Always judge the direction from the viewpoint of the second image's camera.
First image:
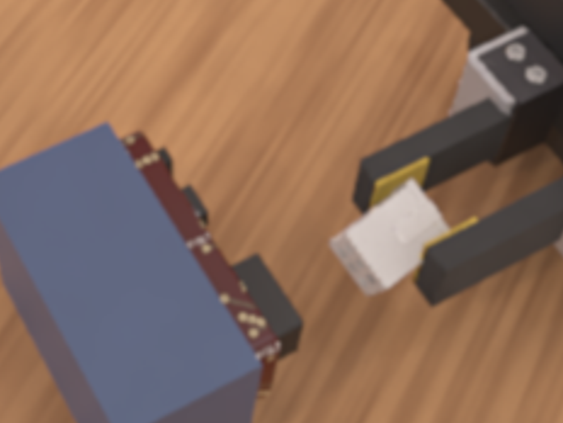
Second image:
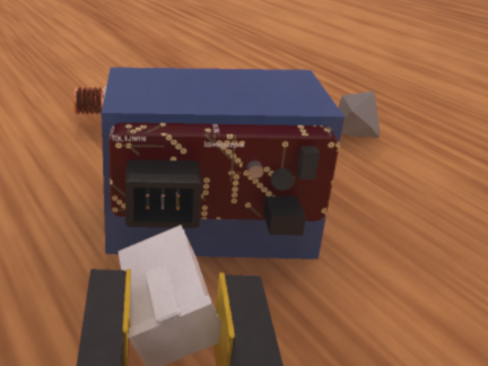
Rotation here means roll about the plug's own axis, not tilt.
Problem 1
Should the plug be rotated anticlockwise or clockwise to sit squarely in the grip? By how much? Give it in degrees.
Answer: Clockwise, 22.7°
